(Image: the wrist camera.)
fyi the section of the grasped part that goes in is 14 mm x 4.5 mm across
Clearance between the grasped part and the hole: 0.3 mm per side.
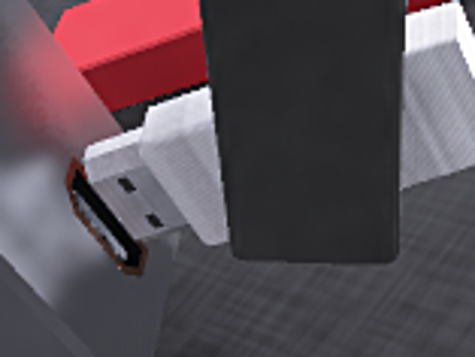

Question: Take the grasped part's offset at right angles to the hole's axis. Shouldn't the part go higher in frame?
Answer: No
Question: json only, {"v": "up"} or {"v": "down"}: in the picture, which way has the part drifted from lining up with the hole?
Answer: {"v": "up"}
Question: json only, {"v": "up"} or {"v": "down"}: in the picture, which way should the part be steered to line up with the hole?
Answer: {"v": "down"}
